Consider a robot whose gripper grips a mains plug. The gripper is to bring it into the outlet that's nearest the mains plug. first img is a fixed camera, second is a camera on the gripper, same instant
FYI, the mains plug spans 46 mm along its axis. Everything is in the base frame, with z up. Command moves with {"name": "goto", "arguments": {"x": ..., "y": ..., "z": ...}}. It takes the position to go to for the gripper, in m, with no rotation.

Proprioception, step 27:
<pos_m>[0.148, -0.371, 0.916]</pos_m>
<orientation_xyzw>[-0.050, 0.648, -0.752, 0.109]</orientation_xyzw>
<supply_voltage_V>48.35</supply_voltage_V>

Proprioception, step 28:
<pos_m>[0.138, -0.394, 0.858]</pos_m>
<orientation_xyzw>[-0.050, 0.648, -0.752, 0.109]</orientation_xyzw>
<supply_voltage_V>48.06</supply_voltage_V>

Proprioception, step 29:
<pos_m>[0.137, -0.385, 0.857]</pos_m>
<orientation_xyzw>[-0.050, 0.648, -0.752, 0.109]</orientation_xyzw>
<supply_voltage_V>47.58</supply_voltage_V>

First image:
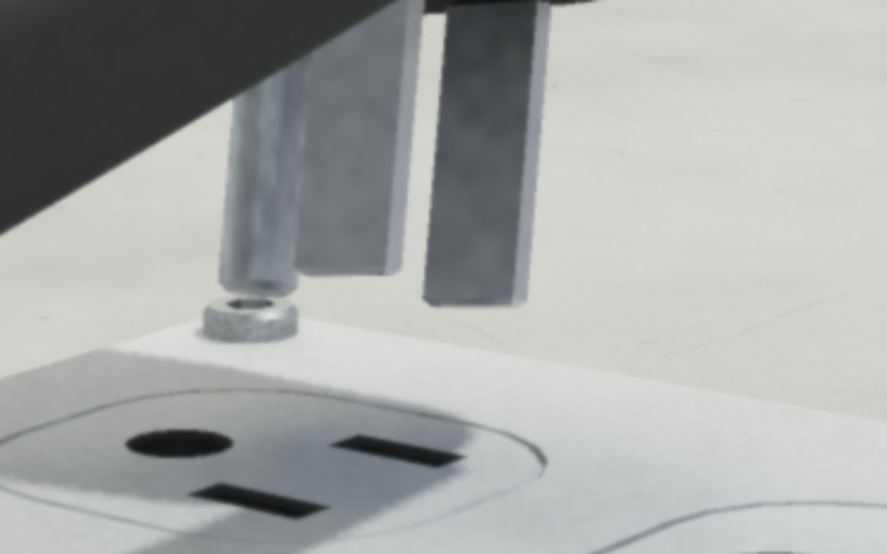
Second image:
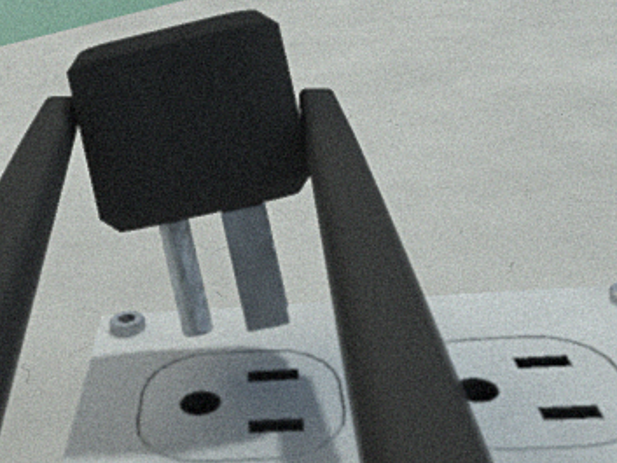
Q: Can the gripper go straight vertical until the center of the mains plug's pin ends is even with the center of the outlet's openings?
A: {"name": "goto", "arguments": {"x": 0.137, "y": -0.385, "z": 0.849}}
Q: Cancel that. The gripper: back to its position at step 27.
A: {"name": "goto", "arguments": {"x": 0.148, "y": -0.371, "z": 0.916}}
